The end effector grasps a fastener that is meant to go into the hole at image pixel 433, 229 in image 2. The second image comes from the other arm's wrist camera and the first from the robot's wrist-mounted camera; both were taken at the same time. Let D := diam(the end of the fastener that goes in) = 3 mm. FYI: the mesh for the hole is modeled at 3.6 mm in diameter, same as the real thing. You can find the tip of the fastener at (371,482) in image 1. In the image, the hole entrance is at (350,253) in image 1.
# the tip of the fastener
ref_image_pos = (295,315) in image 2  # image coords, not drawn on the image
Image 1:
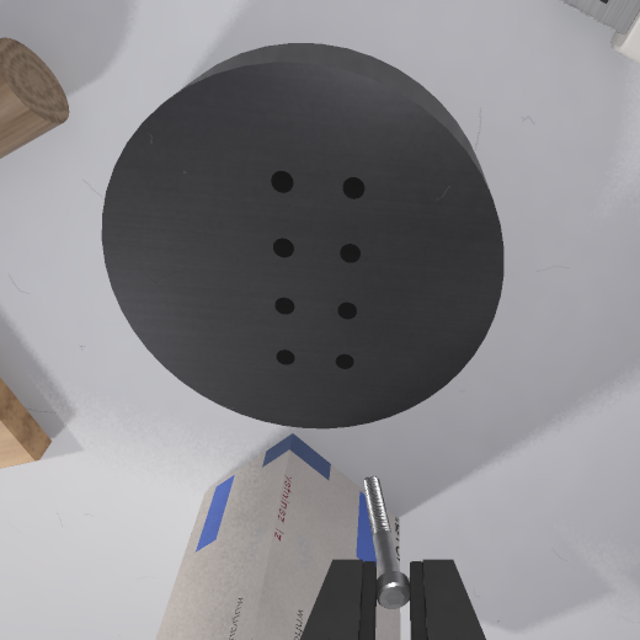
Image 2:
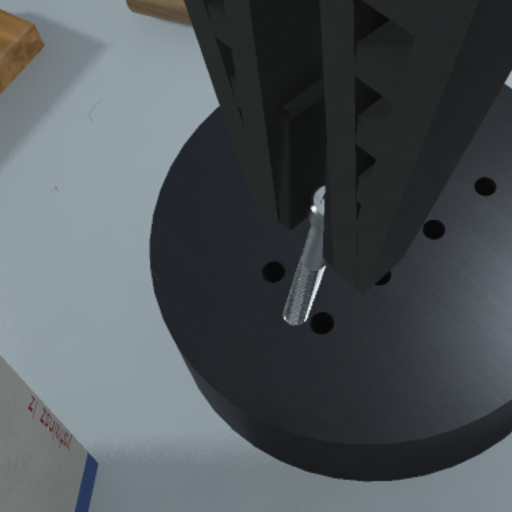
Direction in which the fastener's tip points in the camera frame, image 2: [-0.24, 0.59, 0.77]
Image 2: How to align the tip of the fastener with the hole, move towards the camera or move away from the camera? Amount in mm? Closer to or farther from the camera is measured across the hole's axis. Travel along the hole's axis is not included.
Away, 23.8 mm
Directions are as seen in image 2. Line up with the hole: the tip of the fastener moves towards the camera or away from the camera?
Away
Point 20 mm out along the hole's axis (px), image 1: (342,312)
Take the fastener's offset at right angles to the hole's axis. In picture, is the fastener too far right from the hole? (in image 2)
No
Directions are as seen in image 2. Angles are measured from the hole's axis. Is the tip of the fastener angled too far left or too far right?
Too far left
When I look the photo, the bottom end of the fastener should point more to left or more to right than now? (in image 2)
right
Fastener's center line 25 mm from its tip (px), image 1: (393,590)
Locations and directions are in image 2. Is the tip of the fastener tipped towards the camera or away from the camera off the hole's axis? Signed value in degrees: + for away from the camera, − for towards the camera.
-1
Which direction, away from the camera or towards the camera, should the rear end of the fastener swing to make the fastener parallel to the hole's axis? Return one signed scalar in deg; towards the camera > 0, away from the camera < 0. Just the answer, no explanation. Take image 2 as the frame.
+1
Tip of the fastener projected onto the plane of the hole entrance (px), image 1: (374,393)
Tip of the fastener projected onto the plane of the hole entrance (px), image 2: (312,386)
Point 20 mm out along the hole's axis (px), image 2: (436,161)
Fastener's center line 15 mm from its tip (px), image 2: (315,255)
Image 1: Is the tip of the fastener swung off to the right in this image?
No.
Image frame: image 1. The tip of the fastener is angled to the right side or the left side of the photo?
It is angled to the left side.
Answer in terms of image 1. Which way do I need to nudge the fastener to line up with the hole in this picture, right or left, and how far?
Left, 6.5 mm
